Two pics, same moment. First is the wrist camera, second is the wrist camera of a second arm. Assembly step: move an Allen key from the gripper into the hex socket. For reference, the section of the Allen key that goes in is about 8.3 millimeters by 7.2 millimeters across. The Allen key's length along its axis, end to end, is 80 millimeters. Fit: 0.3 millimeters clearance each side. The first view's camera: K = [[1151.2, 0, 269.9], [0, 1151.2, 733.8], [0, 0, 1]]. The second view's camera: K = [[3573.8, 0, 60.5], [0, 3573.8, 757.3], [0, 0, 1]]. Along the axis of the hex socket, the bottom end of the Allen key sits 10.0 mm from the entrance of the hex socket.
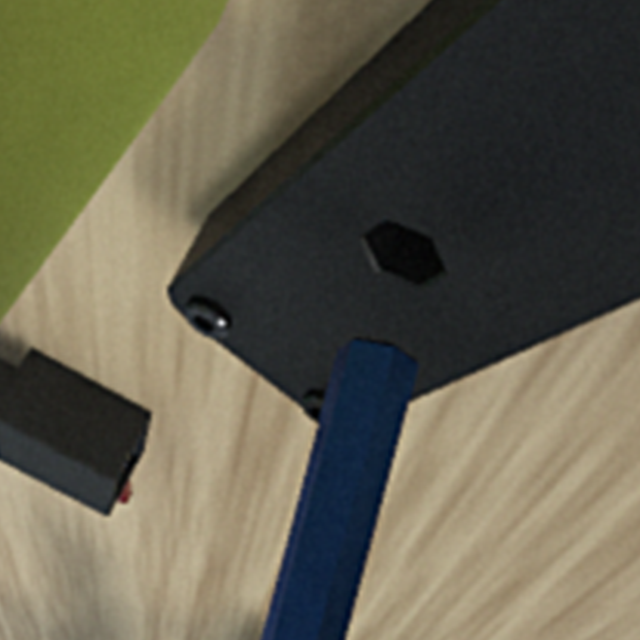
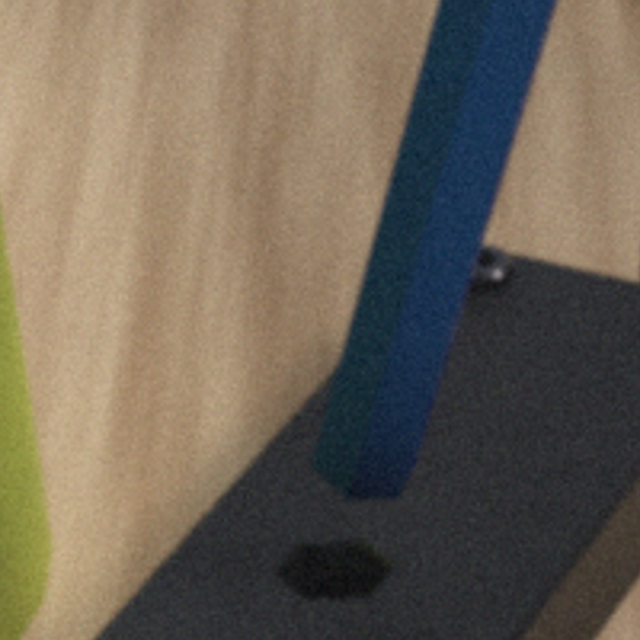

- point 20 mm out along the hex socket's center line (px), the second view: (334, 347)
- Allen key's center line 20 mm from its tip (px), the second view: (417, 279)
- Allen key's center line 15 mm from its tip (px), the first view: (339, 501)
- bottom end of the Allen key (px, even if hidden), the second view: (361, 468)
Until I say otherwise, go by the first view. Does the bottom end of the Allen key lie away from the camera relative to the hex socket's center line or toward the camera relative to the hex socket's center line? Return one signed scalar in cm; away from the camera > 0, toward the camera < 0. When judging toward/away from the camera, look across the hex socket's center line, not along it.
0.08
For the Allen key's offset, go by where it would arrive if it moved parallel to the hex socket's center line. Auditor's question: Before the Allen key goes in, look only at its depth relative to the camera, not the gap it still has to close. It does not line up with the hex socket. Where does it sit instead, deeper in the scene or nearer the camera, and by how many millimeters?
Deeper in the scene, 0.8 mm
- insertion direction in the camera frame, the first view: [0.43, -0.88, 0.22]
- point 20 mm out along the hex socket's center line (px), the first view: (318, 422)
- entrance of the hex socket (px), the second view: (333, 568)
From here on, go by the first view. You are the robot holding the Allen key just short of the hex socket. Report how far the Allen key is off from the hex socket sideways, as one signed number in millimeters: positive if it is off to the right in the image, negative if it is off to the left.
+2.2 mm
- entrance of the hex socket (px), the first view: (403, 256)
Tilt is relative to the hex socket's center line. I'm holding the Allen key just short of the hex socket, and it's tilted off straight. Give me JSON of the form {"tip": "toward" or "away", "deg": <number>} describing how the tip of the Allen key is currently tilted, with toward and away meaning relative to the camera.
{"tip": "toward", "deg": 12}
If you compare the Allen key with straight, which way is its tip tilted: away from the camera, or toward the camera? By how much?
Toward the camera, 12 degrees
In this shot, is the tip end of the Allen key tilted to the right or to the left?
It's tilted to the left.
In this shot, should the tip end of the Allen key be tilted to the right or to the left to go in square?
It should be tilted to the right.
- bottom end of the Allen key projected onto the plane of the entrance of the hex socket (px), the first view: (420, 271)
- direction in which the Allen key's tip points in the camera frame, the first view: [0.26, -0.97, -0.01]
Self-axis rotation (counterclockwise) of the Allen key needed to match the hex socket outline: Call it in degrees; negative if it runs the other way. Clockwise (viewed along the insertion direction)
-9
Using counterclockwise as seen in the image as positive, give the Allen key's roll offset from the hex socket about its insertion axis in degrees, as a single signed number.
9
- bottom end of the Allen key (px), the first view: (379, 352)
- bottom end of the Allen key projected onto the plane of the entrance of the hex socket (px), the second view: (360, 575)
